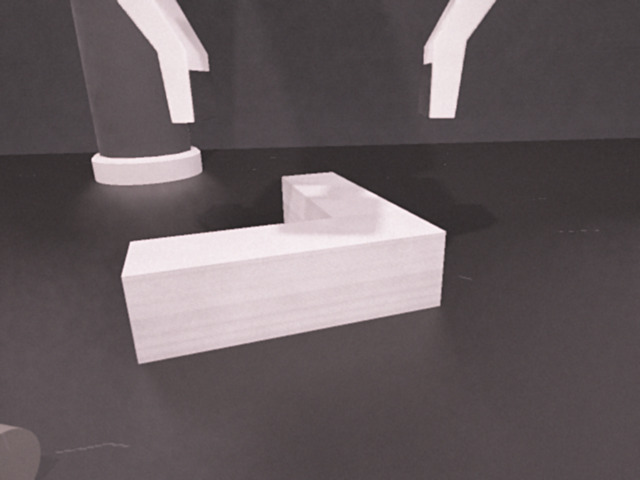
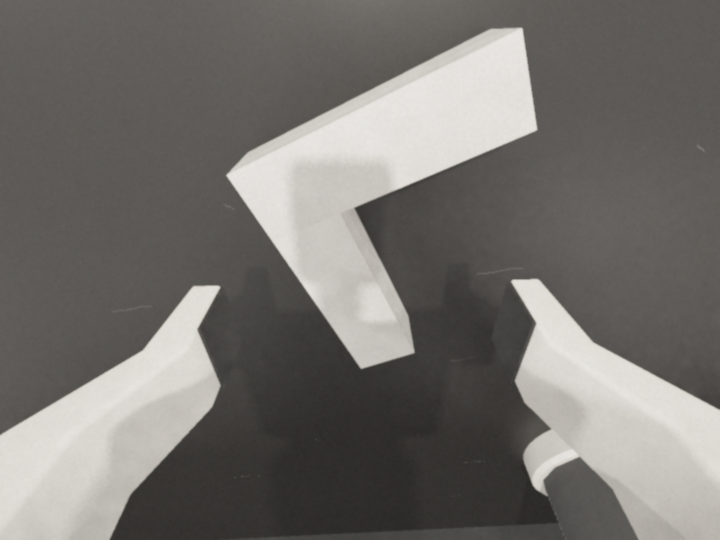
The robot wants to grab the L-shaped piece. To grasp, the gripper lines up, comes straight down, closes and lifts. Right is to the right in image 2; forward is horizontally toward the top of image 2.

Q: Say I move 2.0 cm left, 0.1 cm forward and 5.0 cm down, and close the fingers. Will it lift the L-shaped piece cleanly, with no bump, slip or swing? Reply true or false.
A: true

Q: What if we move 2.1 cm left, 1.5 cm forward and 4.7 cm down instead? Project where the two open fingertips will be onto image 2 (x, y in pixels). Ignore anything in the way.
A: (207, 206) and (412, 201)

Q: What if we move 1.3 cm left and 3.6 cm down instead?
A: (229, 253) and (435, 248)
